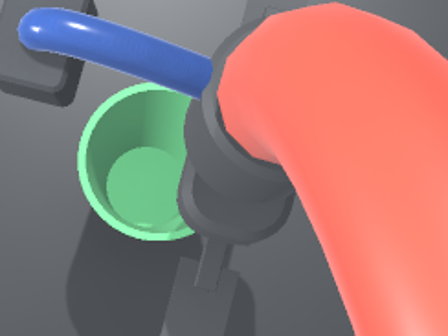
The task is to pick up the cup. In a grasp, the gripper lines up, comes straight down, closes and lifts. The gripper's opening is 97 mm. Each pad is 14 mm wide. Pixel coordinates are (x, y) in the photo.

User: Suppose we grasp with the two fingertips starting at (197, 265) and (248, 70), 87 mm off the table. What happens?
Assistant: It slips out as the fingers close.
